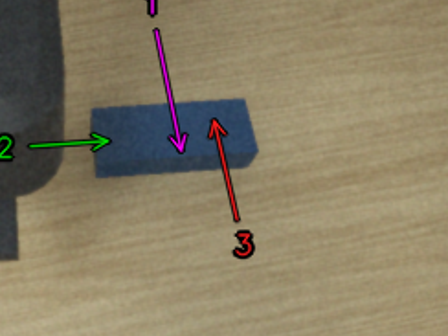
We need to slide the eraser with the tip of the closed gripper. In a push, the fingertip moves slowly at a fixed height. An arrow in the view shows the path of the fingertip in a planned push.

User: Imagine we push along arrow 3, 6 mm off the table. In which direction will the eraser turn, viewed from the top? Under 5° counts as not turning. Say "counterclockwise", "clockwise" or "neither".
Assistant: counterclockwise
